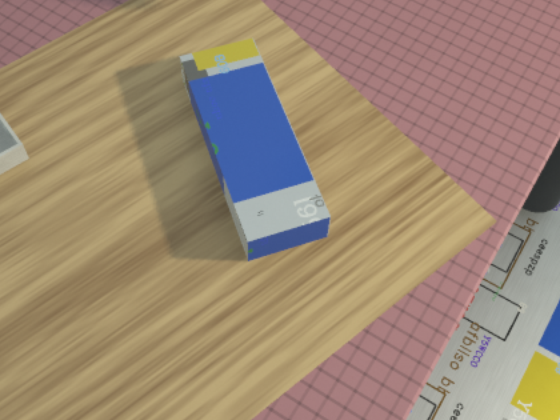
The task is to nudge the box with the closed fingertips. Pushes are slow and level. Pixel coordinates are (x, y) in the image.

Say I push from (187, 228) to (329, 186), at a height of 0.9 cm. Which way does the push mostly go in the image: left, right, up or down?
right

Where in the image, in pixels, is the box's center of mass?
(250, 142)

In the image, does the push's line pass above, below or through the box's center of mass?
Below it

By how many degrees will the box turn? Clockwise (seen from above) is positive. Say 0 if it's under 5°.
-47
